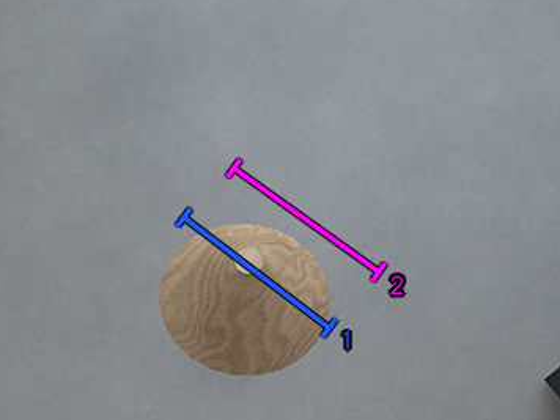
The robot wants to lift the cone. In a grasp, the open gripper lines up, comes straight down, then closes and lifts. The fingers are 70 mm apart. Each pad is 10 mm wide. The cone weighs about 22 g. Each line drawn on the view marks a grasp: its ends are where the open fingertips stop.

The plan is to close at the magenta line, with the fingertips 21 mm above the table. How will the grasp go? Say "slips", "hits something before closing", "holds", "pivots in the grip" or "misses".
misses
